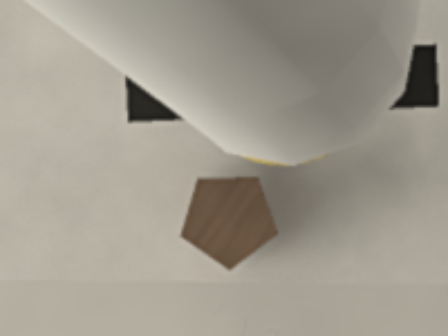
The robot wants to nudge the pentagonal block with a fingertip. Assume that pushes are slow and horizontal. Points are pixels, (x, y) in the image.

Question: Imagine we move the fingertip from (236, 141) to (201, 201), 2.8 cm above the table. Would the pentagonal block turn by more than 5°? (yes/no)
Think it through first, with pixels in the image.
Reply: In the image, it goes mostly down.
The center of mass is at (230, 218).
The push's line passes left of the center of mass.
Pushing down, left of the center of mass, turns it counterclockwise.
Answer: yes
